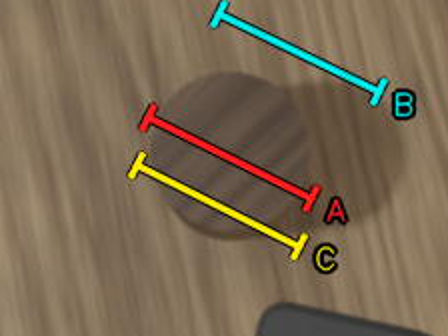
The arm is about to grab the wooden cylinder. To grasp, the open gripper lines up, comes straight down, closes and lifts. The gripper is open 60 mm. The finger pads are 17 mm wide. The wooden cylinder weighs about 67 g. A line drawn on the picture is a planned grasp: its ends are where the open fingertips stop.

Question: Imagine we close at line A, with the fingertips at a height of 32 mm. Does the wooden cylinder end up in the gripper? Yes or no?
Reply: Yes
